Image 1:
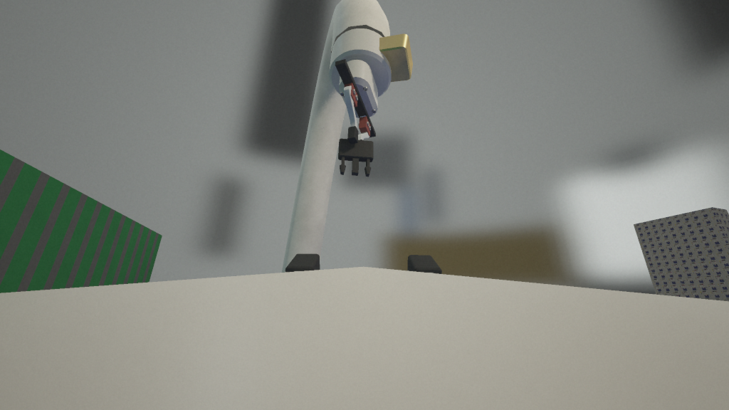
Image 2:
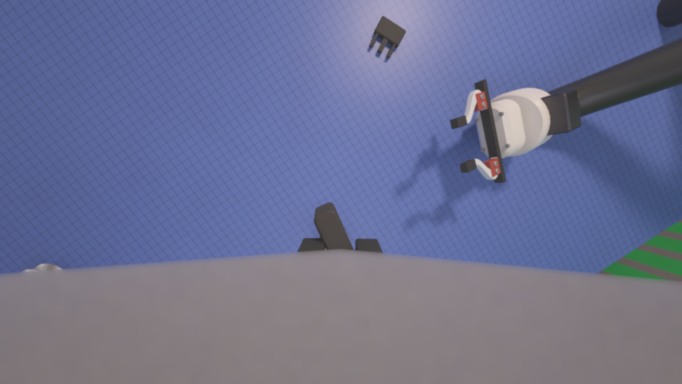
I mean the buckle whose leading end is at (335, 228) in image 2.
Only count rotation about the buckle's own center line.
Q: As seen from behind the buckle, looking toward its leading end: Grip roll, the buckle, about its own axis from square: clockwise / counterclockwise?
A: counterclockwise
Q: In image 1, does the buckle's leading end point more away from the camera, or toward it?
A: toward
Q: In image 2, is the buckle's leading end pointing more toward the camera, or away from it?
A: away
